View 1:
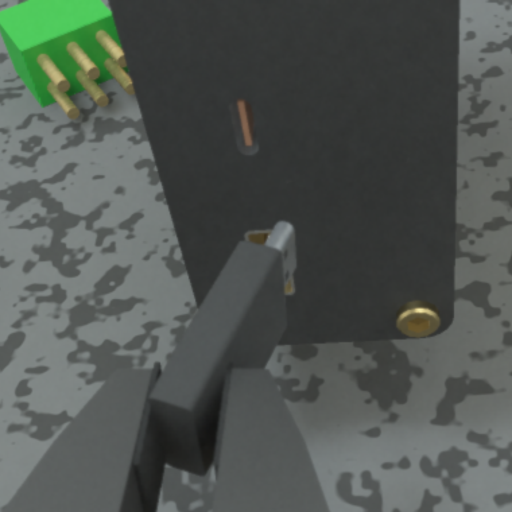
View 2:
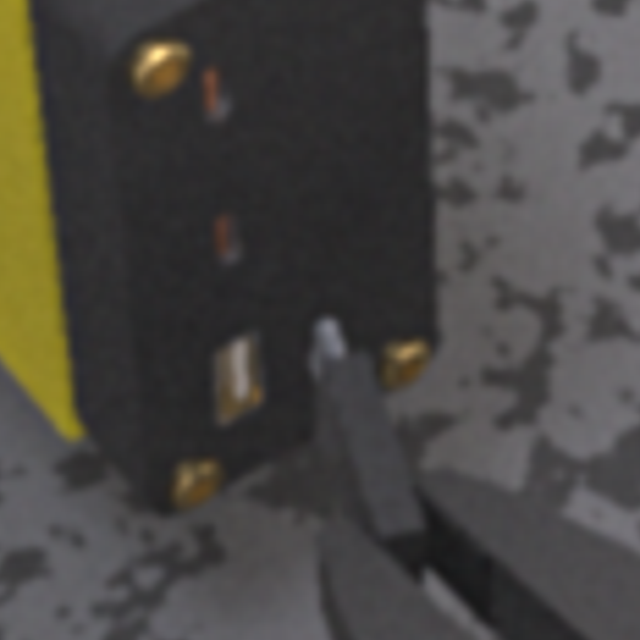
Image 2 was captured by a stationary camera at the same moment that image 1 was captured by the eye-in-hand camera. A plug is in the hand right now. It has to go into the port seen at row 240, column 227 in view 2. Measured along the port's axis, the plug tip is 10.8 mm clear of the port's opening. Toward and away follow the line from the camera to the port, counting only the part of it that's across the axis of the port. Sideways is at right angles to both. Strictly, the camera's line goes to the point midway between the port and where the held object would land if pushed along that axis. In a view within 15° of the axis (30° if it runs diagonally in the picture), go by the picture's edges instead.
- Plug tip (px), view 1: [287, 244]
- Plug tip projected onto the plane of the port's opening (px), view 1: [290, 187]
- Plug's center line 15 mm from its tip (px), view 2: [360, 451]
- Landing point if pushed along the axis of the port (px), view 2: [267, 279]
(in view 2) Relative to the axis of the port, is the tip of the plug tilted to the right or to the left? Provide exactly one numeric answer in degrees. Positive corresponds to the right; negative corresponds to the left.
17.6
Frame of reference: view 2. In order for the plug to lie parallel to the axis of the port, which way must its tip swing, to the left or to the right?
Left
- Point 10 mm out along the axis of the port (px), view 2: [280, 300]
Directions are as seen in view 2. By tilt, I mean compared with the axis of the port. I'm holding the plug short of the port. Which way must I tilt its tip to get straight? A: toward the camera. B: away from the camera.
A
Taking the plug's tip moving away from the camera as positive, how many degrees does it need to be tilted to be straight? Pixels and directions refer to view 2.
-8.9°
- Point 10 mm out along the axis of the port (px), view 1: [238, 180]
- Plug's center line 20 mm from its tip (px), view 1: [221, 361]
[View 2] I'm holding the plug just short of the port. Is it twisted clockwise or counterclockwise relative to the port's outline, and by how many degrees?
Clockwise, 4.5 degrees.
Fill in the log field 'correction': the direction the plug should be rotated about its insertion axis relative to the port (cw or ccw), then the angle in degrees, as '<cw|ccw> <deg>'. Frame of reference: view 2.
ccw 4.5
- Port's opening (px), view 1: [244, 127]
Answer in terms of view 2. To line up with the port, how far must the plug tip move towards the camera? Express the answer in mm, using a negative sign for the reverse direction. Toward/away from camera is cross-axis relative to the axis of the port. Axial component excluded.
11.0
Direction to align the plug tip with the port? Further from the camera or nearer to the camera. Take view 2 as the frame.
Nearer
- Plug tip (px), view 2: [324, 343]
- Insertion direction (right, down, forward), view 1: [0.02, -0.78, 0.63]
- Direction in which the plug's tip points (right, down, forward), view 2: [-0.31, -0.68, 0.66]
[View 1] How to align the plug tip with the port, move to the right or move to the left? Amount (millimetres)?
6.5 mm left
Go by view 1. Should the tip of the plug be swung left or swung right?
It should be swung left.
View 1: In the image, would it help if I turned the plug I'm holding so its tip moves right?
No
